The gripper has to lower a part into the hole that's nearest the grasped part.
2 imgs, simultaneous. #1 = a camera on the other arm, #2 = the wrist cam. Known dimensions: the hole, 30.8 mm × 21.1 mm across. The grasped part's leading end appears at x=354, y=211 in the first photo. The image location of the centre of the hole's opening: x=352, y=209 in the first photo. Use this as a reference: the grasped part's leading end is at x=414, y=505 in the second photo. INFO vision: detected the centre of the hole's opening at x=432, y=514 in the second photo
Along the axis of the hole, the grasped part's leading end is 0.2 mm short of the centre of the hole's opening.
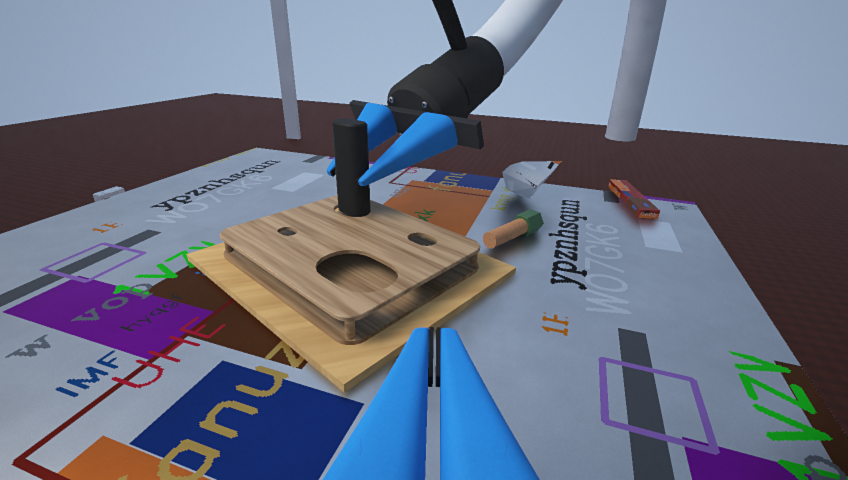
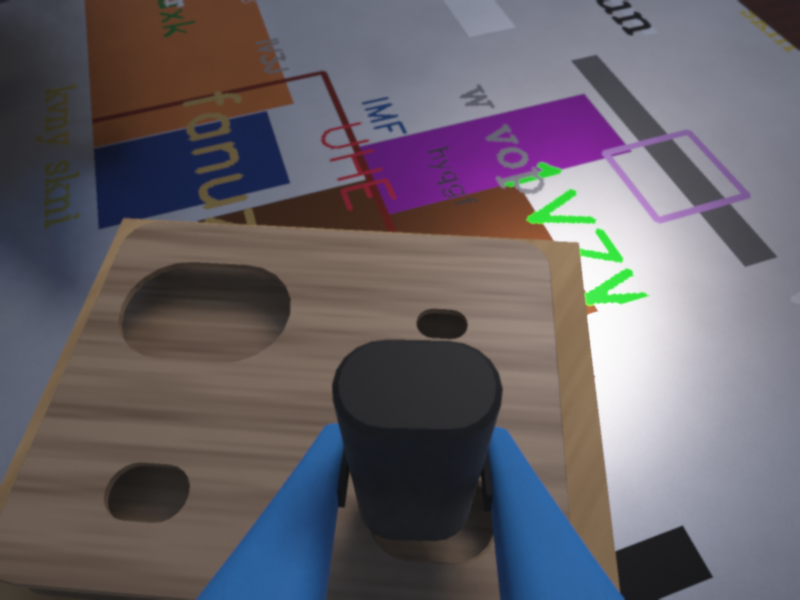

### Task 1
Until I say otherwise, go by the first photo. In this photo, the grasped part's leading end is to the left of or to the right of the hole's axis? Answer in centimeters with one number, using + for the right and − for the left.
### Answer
0.1

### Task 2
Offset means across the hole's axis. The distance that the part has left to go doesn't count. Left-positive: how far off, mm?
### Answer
-1 mm

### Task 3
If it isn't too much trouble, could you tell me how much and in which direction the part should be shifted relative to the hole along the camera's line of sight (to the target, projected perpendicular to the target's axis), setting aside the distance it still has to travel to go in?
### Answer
5 mm away from the camera

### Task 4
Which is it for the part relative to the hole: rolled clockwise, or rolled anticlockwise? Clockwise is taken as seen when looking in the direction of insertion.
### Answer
anticlockwise

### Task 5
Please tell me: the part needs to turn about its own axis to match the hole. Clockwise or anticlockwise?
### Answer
clockwise
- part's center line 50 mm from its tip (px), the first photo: x=350, y=145
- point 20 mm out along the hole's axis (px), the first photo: x=351, y=184
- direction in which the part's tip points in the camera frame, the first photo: [-0.02, 0.90, 0.44]
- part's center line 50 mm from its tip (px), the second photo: x=416, y=424
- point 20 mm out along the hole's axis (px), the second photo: x=435, y=489
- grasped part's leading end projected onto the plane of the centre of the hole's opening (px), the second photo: x=414, y=505
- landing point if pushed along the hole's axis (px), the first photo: x=354, y=211

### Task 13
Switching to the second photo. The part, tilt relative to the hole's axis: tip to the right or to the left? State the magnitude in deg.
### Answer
0°
